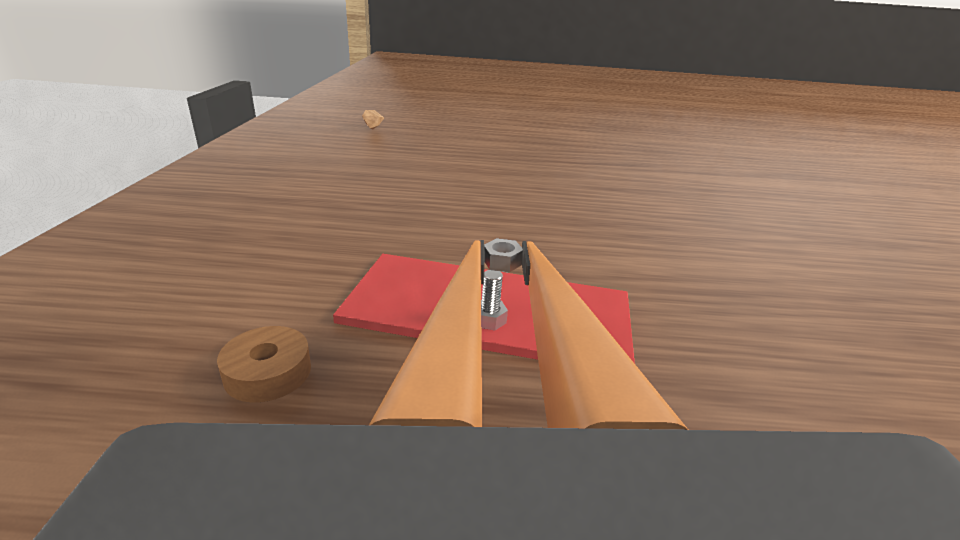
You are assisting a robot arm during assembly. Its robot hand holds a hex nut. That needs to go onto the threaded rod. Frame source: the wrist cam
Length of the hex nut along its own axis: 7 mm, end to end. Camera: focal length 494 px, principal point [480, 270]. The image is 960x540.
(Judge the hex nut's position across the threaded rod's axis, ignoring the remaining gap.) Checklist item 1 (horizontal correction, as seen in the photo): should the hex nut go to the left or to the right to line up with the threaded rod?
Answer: Left
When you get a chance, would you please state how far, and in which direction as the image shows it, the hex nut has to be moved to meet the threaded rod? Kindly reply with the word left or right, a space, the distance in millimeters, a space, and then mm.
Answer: left 3 mm
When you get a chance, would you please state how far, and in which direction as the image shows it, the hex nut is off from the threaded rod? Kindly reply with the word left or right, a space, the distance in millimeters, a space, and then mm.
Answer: right 3 mm
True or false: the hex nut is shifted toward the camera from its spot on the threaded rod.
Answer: True
